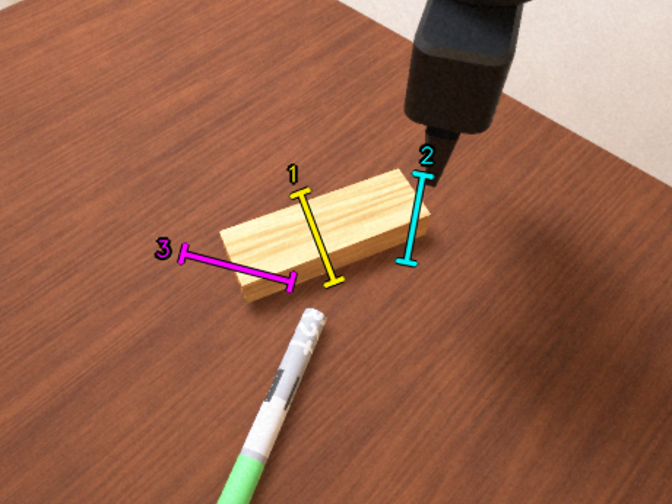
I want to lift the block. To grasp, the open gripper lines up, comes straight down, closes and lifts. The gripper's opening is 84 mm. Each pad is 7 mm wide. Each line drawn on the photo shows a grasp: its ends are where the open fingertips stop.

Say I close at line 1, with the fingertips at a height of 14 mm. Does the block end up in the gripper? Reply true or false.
true
